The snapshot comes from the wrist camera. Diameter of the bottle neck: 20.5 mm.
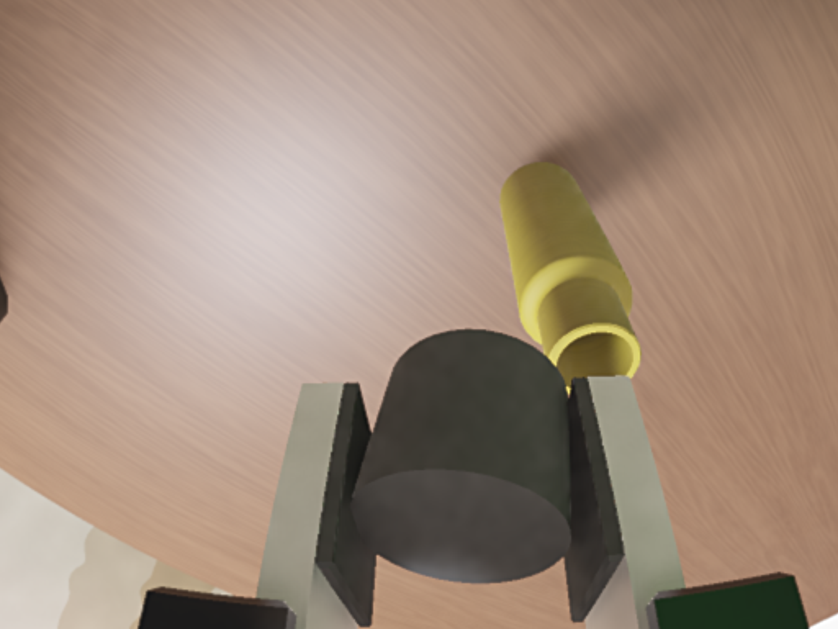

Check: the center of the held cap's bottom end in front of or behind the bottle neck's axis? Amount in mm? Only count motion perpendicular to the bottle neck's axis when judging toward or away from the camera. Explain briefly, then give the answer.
Leading end at (477, 399), bottle neck at (595, 363)
Gap along the axis ≈ 28.4 mm
Pushed straight on, it lands at (472, 290)
Its miss has a component of 96.9 px toward the viewer
Scale that way ≈ 4.05 px/mm
Offset = 96.9 / 4.05 = 23.9 mm
Answer: in front, 23.9 mm
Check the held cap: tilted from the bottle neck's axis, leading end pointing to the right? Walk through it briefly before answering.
Leading end at (477, 399)
20 mm back along its center line: (460, 522)
If it were straight, that would be at (483, 522)
The difference has a component of 22.3 px to the left
At about 8.54 px/mm, that's 22.3 / 8.54 = 2.6 mm
Its back end leans asin(2.6 / 20) = 7° that way, so its leading end points to the right
Answer: yes
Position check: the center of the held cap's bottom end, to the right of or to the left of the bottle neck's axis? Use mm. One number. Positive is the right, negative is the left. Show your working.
Leading end at (477, 399), bottle neck at (595, 363)
Gap along the axis ≈ 28.4 mm
Pushed straight on, it lands at (472, 290)
Its miss has a component of 105.4 px to the left
Scale that way ≈ 5.11 px/mm
Offset = 105.4 / 5.11 = 20.6 mm
Answer: -20.6
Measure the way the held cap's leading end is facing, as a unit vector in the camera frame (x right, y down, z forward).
[0.11, -0.68, 0.72]
